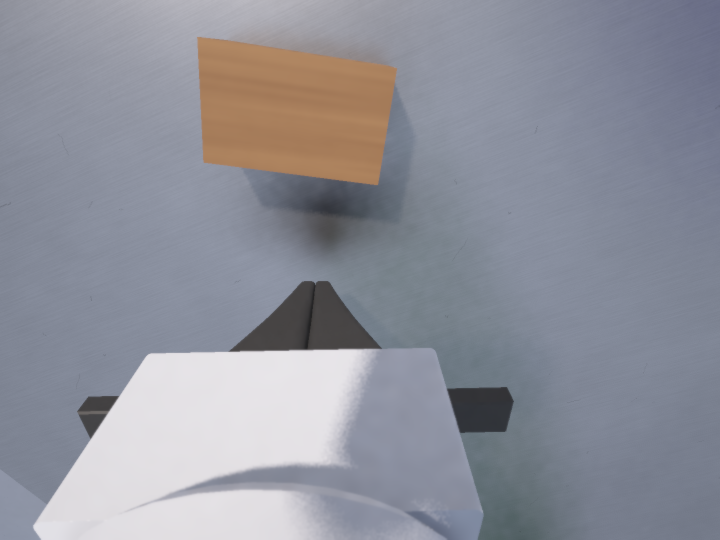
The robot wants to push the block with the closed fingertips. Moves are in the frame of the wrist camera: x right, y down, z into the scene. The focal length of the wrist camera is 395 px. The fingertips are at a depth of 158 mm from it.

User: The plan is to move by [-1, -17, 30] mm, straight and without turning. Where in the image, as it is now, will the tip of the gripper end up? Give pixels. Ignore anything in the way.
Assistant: [321, 256]

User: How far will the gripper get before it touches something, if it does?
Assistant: About 24 mm
